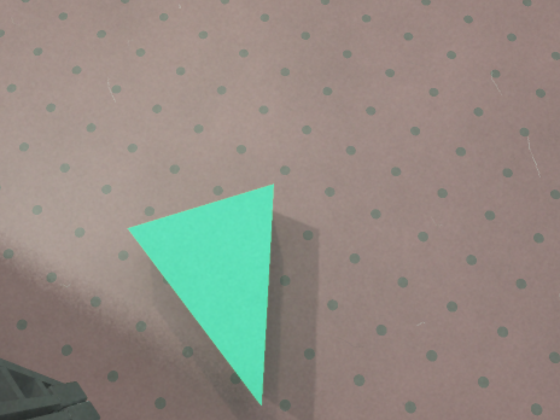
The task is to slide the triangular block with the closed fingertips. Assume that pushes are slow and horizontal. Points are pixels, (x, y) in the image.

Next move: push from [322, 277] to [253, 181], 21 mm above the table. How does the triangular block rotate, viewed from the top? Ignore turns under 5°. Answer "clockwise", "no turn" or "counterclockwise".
counterclockwise
